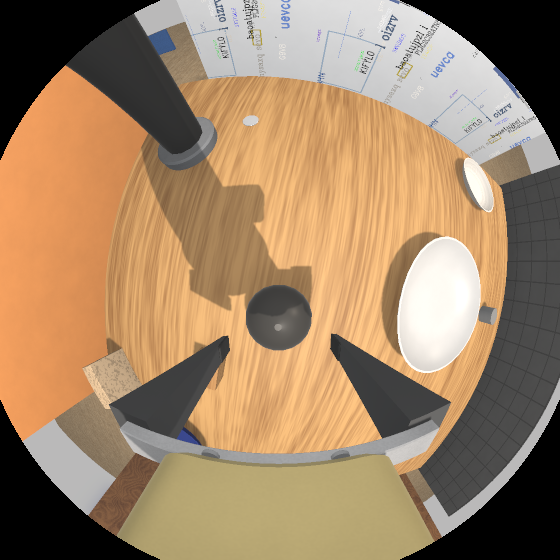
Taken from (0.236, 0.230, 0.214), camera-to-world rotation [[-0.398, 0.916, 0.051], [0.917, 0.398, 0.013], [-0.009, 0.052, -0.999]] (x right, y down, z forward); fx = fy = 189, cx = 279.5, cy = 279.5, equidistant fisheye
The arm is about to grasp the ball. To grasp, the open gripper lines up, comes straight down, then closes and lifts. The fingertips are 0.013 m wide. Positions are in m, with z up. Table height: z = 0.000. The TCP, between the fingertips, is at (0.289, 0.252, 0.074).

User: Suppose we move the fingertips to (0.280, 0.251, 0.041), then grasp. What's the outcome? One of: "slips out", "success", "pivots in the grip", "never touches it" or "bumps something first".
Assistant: success
